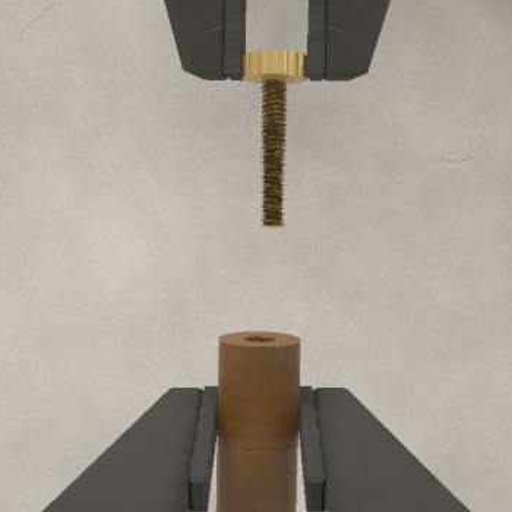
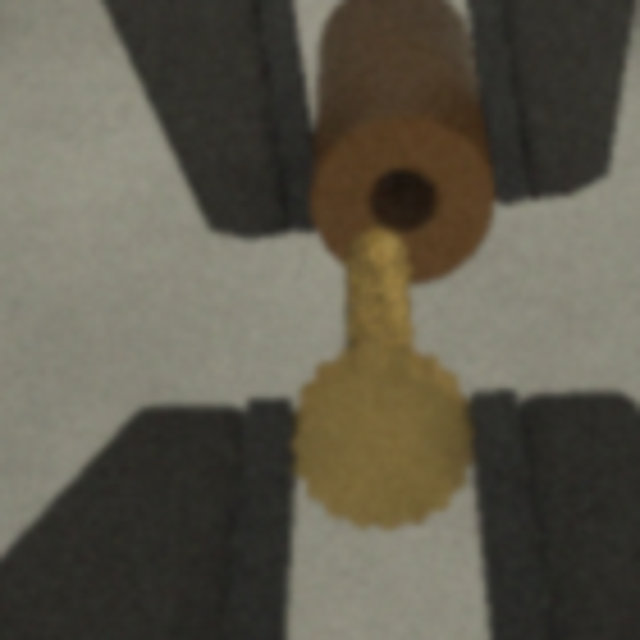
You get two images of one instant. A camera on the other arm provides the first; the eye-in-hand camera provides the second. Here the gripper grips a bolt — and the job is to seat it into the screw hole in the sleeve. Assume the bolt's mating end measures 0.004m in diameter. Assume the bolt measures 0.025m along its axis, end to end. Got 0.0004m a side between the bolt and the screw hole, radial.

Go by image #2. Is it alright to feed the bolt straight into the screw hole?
No. Move the bolt 2 mm right and 4 mm away from the camera. Then push it straight in.
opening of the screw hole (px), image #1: (259, 338)
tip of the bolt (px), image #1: (272, 227)
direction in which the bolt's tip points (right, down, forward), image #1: [-0.01, 0.99, 0.11]
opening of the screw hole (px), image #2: (403, 202)
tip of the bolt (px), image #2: (375, 257)
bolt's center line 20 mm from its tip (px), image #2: (381, 407)
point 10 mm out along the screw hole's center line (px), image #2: (406, 261)
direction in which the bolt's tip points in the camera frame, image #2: [-0.01, -0.34, 0.94]
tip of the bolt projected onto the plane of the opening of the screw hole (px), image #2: (373, 153)
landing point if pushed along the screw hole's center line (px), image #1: (269, 343)
